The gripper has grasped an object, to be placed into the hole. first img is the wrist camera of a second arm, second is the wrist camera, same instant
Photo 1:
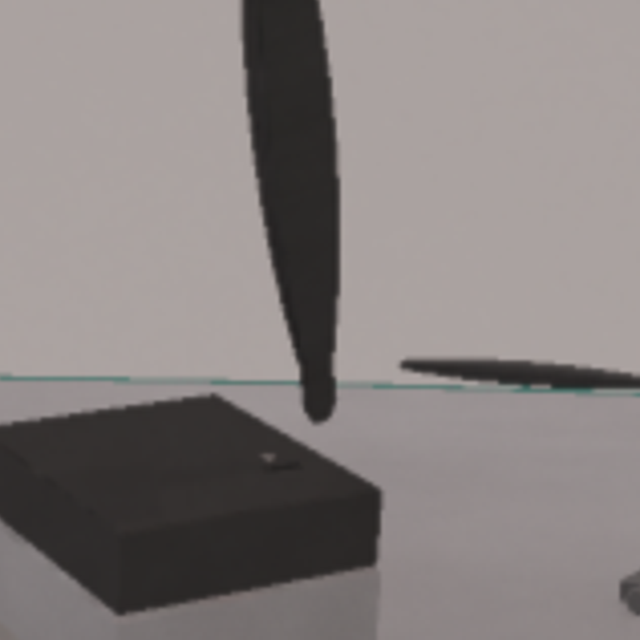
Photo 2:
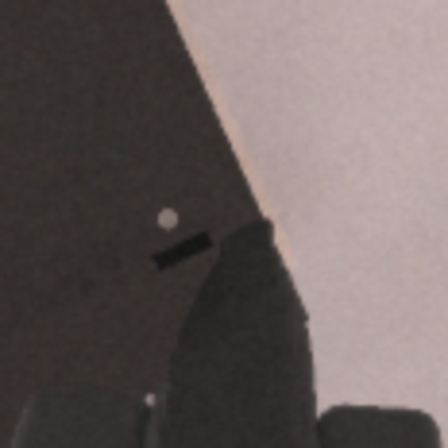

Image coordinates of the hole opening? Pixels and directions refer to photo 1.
[282, 467]

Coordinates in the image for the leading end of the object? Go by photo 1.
[321, 421]

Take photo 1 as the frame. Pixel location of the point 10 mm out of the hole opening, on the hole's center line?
[285, 400]

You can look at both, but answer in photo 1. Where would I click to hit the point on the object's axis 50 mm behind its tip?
[288, 79]

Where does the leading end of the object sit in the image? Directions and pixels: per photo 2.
[248, 226]

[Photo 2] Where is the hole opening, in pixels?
[182, 251]

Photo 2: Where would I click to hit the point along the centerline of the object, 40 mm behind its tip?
[236, 380]

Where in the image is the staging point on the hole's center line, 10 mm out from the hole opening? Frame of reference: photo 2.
[193, 275]

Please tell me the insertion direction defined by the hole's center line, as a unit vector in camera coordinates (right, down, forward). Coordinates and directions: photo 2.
[-0.19, -0.14, 0.97]

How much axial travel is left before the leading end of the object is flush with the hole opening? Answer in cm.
0.6 cm

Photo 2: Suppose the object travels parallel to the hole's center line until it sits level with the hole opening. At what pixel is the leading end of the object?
[240, 214]

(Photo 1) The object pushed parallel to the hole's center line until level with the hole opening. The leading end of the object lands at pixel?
[319, 459]

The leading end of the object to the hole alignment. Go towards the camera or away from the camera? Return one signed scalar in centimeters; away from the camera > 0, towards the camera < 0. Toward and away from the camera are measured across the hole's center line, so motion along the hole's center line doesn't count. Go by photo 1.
-0.5

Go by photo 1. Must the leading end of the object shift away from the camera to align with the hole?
no

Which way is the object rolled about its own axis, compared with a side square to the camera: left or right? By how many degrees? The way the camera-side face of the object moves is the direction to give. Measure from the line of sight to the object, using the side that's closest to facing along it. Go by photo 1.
Unclear from this view: probably between 14 deg right and 65 deg right. I'd look again from closer, or from another side.

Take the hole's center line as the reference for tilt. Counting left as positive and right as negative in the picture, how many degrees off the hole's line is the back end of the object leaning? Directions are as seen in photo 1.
8°

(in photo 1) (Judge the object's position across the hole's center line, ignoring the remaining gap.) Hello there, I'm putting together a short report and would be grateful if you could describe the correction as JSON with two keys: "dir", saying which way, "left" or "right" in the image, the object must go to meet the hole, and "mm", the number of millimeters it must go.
{"dir": "left", "mm": 5}

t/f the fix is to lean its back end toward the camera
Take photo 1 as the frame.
false

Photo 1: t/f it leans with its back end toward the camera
true

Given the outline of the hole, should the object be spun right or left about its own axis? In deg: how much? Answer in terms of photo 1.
left, 4 deg
